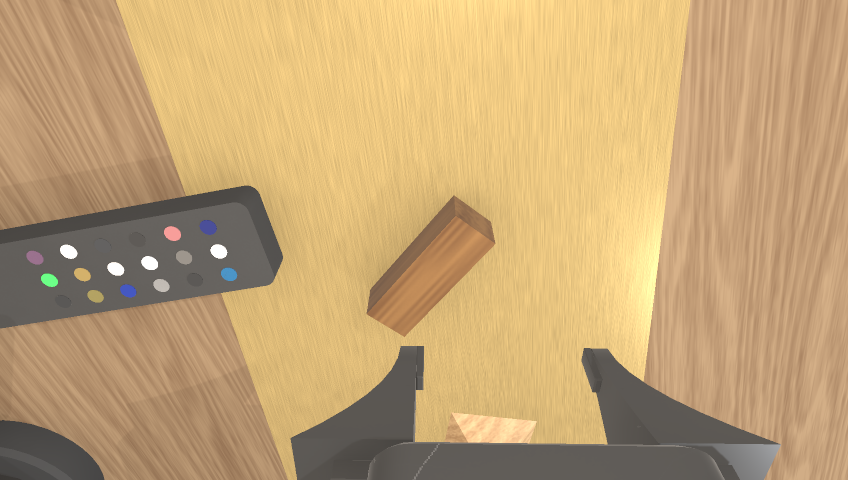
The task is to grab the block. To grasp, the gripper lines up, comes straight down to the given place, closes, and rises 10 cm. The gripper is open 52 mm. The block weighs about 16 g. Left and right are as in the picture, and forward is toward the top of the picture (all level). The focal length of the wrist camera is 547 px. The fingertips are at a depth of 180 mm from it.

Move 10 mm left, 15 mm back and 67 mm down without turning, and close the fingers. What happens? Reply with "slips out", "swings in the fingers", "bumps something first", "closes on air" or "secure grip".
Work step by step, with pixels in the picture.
Open fingertips: [402, 276] and [518, 278]
Their height above the table: 13 mm
Way in: a finger hits the block at [397, 279].
Answer: bumps something first

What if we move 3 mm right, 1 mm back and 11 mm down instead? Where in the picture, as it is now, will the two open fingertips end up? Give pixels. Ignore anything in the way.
[434, 332] and [584, 333]

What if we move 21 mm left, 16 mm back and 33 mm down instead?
[371, 325] and [503, 327]

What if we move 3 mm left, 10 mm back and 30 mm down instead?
[417, 318] and [552, 320]

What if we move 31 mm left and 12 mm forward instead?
[325, 323] and [489, 325]

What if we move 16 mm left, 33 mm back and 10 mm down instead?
[380, 400] and [518, 401]

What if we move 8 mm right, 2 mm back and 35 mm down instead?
[444, 294] and [579, 296]
